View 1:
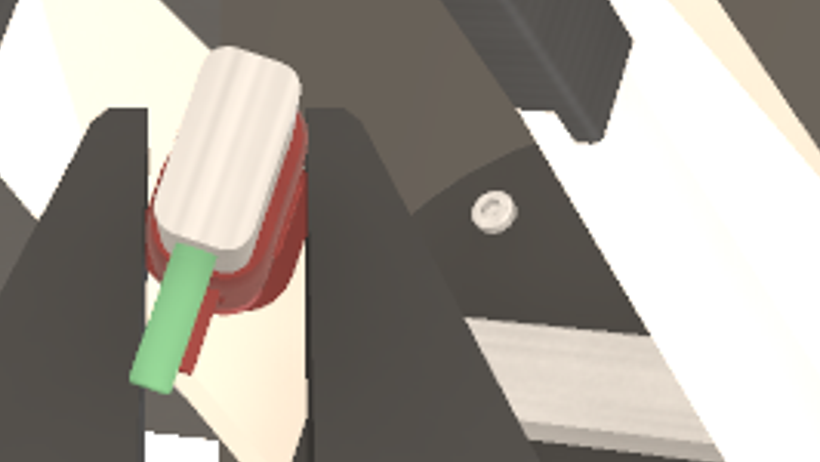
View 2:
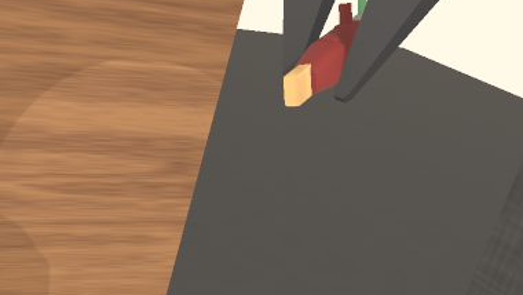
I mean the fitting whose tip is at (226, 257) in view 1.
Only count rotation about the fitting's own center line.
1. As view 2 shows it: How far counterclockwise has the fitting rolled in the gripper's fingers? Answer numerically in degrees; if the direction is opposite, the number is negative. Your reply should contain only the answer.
19
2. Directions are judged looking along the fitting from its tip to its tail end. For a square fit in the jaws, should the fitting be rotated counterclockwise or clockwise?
clockwise
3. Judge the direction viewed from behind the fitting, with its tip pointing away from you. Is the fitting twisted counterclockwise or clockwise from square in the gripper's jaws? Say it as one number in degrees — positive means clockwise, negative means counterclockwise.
19
